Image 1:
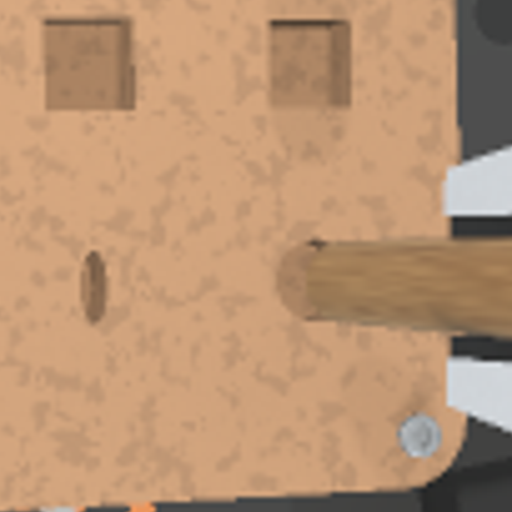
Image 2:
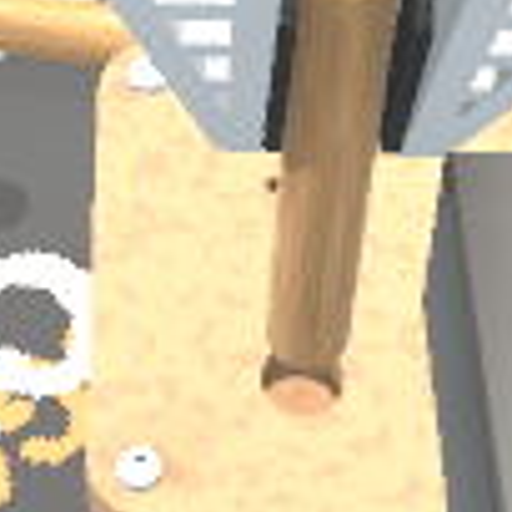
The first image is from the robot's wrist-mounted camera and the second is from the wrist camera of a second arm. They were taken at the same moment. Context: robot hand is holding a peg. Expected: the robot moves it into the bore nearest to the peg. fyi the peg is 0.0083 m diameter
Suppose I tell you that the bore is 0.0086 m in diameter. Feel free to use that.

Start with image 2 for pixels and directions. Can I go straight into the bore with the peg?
Yes. It's lined up and straight, so push it straight in.
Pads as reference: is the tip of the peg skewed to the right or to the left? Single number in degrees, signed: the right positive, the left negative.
0
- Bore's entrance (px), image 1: [315, 280]
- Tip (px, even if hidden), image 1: [341, 281]
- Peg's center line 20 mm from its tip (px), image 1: [413, 284]
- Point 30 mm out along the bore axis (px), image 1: [420, 285]
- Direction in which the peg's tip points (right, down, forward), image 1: [-0.26, 0.05, 0.96]
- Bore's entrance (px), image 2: [302, 378]
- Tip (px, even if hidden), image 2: [306, 338]
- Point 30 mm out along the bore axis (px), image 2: [320, 216]
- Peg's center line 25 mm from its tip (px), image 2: [322, 197]
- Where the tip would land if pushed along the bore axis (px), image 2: [302, 378]
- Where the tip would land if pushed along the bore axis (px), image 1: [315, 280]
